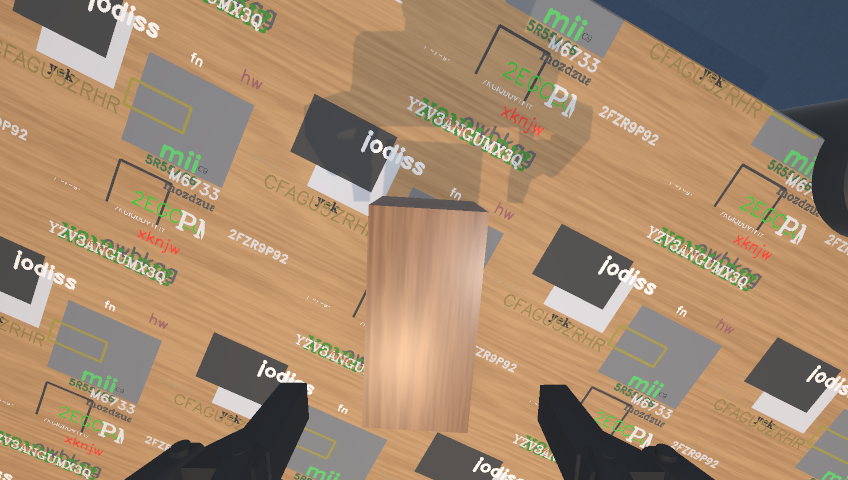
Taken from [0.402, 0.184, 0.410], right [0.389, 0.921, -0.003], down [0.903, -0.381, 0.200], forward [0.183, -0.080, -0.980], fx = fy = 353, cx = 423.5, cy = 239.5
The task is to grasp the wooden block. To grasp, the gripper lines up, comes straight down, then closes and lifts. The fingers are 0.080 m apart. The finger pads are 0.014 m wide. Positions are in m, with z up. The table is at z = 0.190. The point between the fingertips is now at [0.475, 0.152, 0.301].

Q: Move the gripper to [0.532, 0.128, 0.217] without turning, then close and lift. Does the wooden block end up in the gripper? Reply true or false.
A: true

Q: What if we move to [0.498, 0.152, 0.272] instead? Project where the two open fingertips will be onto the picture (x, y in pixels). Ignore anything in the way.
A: [352, 400] and [534, 401]

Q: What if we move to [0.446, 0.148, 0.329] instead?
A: [205, 382] and [520, 384]

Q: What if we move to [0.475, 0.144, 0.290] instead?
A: [298, 389] and [510, 391]

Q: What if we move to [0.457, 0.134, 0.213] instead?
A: [314, 288] and [451, 289]
